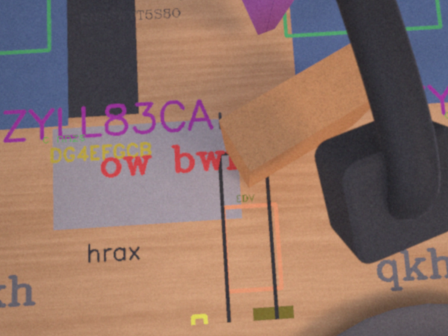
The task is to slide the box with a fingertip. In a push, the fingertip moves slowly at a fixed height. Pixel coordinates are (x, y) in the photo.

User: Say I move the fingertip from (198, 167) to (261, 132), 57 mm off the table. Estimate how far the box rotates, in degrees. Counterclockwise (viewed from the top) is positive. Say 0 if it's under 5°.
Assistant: 0
